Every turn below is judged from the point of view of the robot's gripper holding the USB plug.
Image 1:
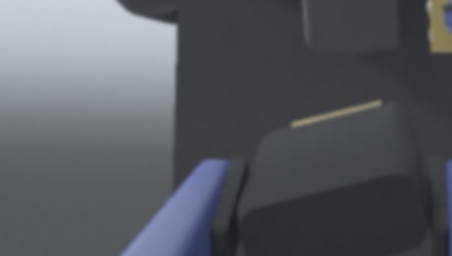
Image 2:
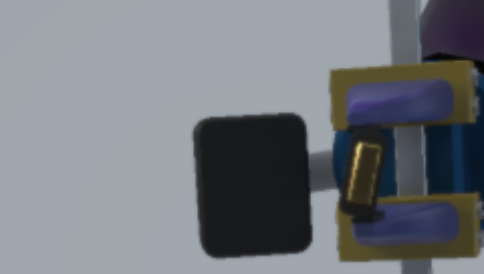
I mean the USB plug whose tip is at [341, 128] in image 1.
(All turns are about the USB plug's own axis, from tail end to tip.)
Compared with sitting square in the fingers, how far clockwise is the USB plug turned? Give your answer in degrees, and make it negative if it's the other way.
-14

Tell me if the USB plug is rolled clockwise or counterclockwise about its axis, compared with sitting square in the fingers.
Counterclockwise

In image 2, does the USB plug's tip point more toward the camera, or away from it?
Toward
